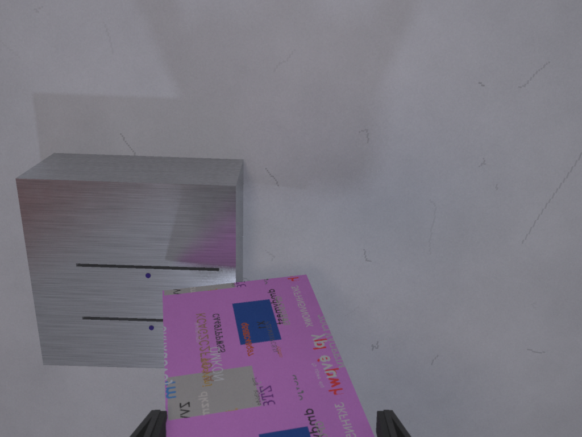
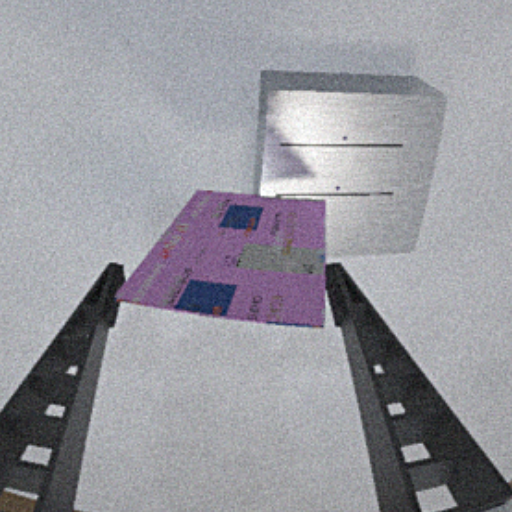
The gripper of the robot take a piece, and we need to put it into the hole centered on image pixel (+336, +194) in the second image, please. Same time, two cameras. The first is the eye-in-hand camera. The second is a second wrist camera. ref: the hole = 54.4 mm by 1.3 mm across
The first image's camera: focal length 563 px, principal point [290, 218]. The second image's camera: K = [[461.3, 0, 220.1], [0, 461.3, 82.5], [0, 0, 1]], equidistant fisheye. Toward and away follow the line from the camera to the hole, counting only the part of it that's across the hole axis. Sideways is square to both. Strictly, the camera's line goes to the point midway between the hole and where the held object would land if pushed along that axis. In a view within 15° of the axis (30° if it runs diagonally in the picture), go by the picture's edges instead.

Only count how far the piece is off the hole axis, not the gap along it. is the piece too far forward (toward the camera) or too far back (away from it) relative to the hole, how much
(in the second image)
too far forward, 14.9 mm

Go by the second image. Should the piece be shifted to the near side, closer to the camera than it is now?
No

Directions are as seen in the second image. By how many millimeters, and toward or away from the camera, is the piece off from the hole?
14.9 mm toward the camera.

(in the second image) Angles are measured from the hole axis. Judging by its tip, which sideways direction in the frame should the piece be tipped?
Left

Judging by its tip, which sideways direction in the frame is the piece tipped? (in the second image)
Right

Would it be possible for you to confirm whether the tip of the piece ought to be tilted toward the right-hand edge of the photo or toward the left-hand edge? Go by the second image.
It ought to be tilted toward the left-hand edge.

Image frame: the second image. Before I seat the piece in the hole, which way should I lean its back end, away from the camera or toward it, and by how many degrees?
Away from the camera, by 11 degrees.

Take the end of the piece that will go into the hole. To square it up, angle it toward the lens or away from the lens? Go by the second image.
Toward the lens

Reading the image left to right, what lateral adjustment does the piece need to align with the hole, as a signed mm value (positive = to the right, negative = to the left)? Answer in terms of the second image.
+30.9 mm

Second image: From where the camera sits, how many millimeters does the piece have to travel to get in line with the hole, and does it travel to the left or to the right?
30.9 mm, to the right

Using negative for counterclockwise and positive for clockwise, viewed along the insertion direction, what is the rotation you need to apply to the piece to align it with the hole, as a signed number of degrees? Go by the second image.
+2°
